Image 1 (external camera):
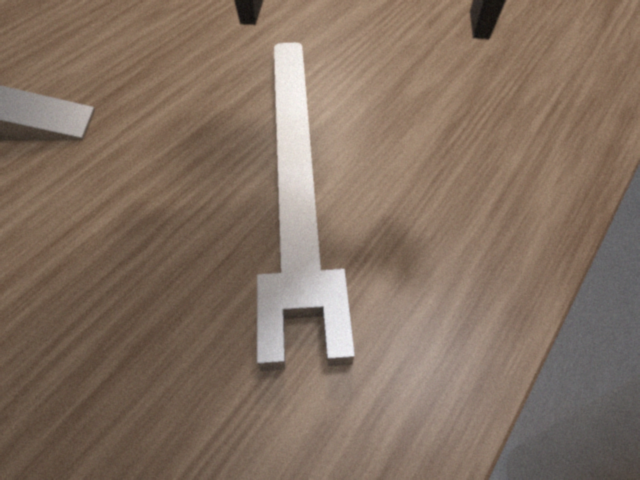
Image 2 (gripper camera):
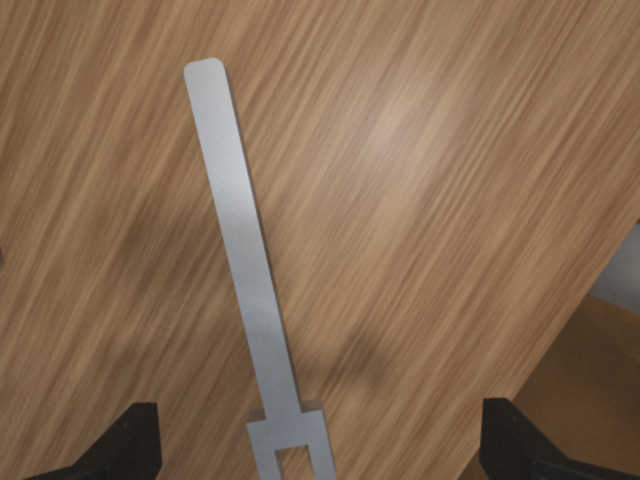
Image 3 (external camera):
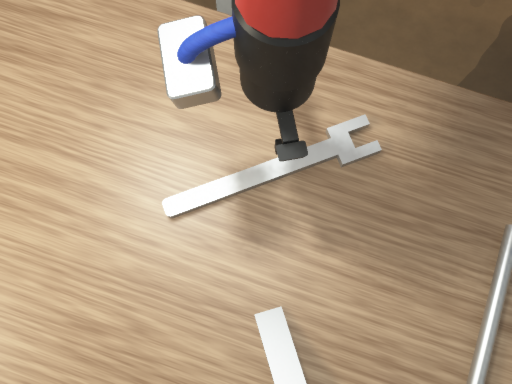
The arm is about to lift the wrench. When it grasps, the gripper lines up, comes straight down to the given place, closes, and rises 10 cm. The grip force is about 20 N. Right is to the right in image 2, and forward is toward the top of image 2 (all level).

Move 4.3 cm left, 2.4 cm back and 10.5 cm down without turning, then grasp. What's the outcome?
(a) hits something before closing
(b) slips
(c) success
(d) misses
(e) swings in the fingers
c

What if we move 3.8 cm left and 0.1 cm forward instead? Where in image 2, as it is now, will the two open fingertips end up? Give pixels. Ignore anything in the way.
[18, 432] and [340, 427]
